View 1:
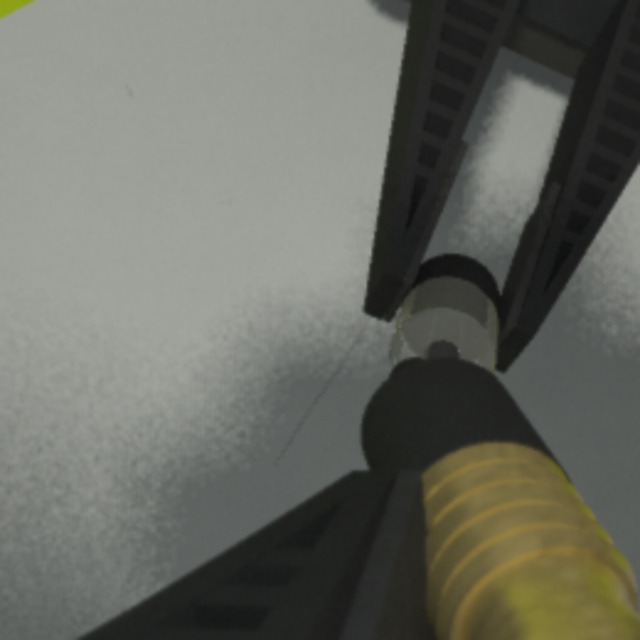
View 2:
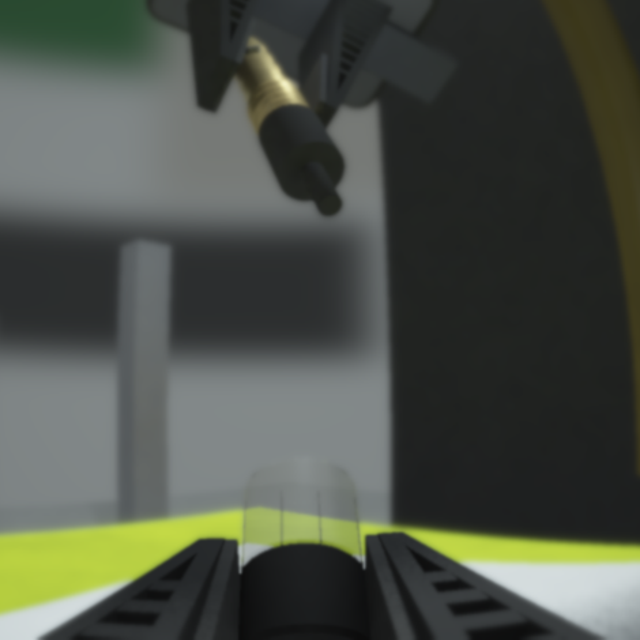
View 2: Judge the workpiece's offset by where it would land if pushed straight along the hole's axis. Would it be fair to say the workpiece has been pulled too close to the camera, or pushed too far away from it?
pulled
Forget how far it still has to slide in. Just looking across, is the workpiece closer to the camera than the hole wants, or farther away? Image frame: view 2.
closer
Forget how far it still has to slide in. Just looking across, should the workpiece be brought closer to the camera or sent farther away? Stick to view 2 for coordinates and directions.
farther away
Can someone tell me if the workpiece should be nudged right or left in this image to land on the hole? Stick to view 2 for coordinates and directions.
It should be nudged left.
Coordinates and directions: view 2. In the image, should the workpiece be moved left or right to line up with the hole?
Left
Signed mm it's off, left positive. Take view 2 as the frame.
-8.2 mm
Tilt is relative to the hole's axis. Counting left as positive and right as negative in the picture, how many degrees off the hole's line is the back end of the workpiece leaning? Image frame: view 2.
13°
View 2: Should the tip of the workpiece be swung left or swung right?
It should be swung left.
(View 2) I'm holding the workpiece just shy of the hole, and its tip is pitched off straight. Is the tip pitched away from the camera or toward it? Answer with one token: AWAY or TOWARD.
AWAY
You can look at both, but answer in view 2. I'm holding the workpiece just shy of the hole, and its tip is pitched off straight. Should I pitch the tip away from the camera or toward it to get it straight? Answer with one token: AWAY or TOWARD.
TOWARD
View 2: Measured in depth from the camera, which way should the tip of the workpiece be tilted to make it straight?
Toward the camera
